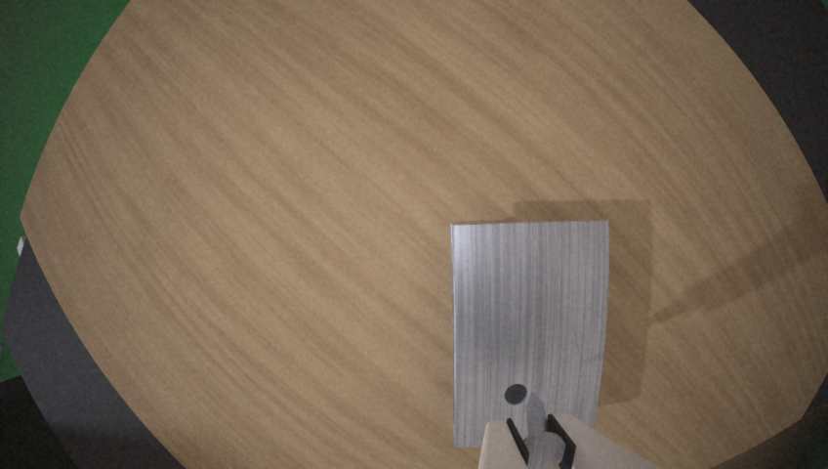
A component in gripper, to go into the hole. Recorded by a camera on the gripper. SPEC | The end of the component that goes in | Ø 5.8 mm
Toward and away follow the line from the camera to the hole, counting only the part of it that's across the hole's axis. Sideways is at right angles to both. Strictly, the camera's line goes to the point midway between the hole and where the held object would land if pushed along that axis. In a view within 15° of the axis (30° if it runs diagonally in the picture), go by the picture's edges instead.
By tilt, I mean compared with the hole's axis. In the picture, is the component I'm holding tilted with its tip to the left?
No
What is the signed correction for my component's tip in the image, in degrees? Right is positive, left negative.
-10°
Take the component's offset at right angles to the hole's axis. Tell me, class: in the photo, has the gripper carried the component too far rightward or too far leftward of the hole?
It has carried it too far rightward.
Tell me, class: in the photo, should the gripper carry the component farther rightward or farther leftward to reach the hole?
It should carry it farther leftward.
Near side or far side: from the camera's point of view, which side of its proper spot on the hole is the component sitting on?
Near side
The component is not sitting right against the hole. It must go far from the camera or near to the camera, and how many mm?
Far from the camera, by 3 mm.
